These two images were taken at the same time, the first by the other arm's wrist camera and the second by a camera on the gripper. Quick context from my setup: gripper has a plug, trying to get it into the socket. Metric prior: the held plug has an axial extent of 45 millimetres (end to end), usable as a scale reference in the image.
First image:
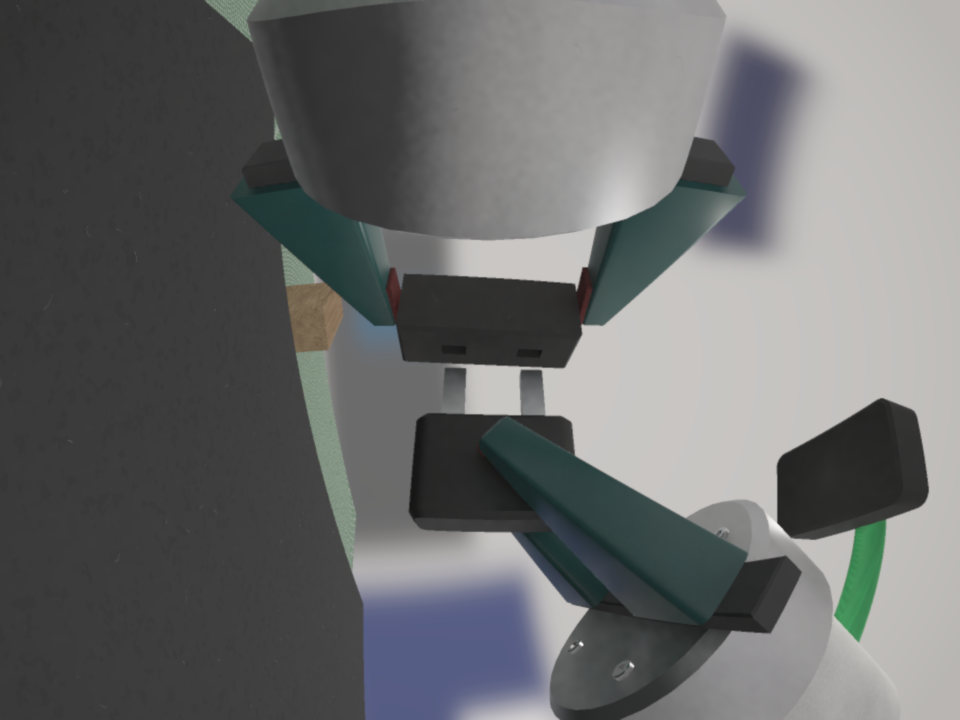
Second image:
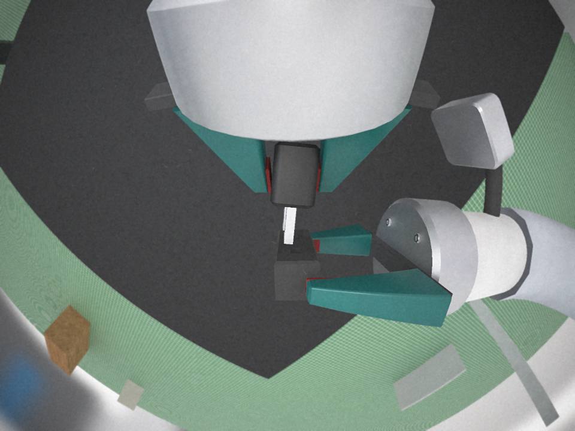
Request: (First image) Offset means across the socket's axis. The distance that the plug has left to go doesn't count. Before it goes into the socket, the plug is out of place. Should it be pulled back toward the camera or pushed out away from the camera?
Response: Pulled back

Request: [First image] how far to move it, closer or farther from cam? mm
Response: closer, 4 mm

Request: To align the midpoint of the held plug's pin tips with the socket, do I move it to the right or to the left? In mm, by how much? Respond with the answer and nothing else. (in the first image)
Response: 0 mm

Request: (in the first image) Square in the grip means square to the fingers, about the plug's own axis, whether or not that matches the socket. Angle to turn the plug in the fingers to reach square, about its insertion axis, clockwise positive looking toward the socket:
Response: +3°

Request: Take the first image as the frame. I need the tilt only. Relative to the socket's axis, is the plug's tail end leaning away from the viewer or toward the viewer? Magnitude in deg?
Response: toward, 6°

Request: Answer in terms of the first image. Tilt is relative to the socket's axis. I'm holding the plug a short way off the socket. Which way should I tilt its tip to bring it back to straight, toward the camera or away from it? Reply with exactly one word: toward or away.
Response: toward

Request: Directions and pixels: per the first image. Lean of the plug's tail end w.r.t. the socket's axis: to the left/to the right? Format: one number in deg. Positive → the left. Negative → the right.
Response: 0
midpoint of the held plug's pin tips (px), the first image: (493, 371)
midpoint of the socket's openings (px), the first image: (491, 351)
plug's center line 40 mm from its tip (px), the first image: (493, 506)
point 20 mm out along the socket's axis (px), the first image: (491, 416)
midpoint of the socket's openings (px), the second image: (294, 243)
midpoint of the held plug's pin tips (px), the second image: (287, 235)
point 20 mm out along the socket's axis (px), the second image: (294, 205)
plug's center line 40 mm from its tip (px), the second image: (294, 156)
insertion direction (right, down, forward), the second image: [0.01, 0.98, 0.22]
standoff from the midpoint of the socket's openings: 4 mm
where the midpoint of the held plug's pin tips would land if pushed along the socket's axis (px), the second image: (287, 243)
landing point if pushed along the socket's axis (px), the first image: (493, 358)
